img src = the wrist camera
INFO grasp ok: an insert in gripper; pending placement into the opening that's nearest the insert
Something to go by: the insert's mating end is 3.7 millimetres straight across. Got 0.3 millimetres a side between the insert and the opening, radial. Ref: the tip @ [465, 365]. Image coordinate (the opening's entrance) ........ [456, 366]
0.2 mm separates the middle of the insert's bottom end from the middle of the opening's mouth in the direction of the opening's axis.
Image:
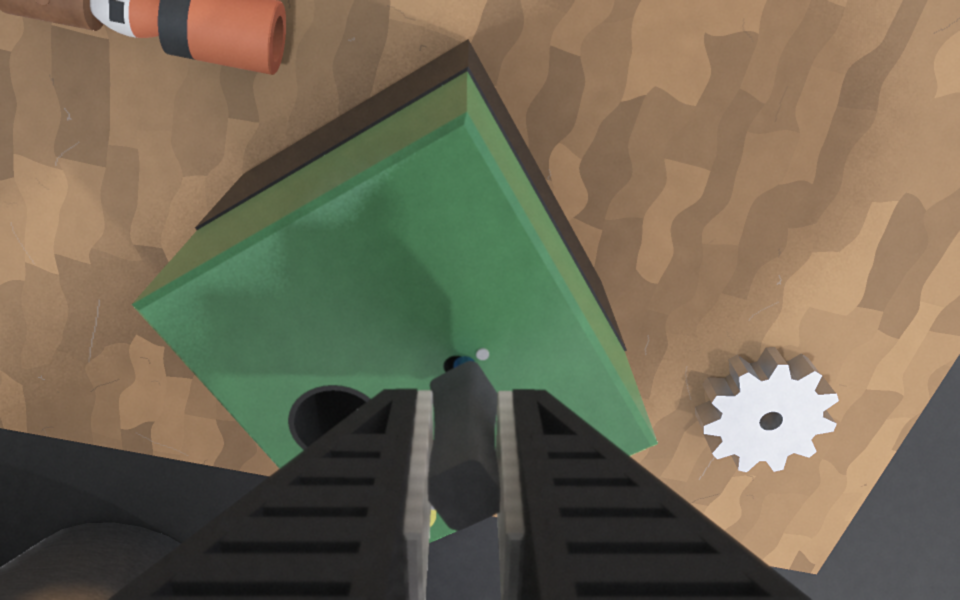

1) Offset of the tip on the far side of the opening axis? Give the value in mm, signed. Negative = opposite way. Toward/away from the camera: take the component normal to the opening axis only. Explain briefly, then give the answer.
Tip at [465, 365], opening at [456, 366]
Gap along the axis ≈ 0.2 mm
Pushed straight in, it lands at [465, 364]
Its miss has a component of 1.7 px towards the camera
Scale that way ≈ 5.21 px/mm
Offset = 1.7 / 5.21 = 0.3 mm
Answer: -0.3
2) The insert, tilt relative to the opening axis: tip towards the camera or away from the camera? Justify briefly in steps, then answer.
If it were straight, the insert would be seen about 33° from end-on
It's seen about 30° from end-on
Its rear end leans 33 - 30 = 3° towards the camera, so its tip points away from the camera
Answer: Away
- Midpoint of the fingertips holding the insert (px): [464, 429]
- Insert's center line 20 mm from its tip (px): [464, 440]
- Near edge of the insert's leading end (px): [465, 355]
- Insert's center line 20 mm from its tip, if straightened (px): [464, 446]
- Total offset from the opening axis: 1.5 mm
